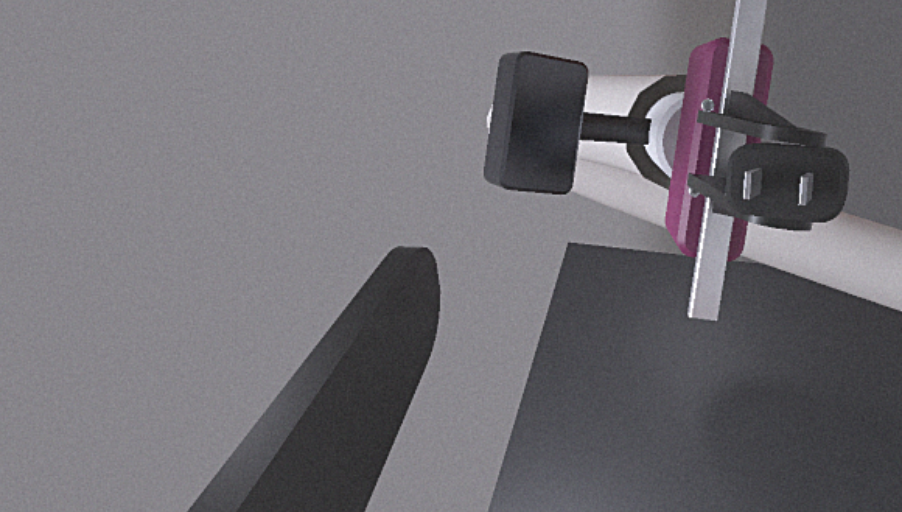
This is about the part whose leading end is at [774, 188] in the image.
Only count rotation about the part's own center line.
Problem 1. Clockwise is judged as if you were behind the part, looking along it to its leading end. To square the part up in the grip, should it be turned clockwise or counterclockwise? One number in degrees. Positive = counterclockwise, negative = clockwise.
4.7
